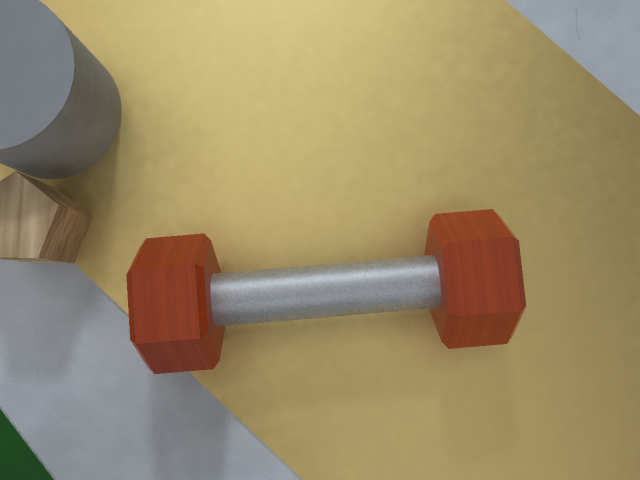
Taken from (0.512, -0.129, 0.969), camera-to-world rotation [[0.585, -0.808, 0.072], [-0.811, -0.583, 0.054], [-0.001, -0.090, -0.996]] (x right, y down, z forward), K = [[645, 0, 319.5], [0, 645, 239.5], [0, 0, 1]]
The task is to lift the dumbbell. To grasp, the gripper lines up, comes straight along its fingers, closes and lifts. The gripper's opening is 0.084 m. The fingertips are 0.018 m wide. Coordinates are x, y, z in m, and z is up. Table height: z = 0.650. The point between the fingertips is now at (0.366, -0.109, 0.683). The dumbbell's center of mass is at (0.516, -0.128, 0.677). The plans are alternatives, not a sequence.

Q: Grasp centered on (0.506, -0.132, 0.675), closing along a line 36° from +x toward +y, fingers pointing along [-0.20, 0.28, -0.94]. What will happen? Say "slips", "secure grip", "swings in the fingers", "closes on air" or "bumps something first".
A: secure grip

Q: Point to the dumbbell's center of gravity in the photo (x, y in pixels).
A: (325, 290)

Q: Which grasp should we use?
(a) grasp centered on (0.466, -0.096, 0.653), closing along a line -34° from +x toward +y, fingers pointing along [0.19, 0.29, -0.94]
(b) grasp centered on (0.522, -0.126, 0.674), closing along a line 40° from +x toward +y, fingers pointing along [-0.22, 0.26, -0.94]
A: (b)

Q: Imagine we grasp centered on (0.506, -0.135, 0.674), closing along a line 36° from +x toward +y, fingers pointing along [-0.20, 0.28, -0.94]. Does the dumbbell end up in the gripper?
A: Yes
